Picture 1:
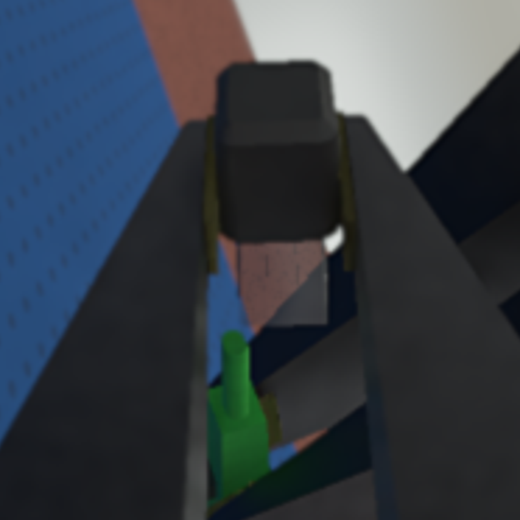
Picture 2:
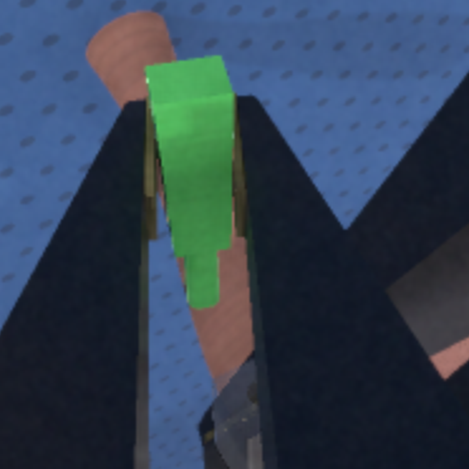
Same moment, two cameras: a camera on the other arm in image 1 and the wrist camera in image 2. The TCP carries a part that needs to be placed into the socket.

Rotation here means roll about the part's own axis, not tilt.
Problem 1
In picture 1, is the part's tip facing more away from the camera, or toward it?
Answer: Toward
